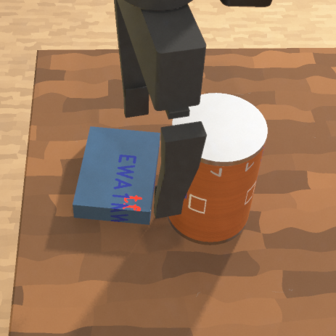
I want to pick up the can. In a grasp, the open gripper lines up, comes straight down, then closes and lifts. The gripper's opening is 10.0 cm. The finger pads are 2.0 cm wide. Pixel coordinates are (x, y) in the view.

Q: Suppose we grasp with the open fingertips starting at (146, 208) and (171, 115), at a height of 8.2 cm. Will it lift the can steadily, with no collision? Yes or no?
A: No
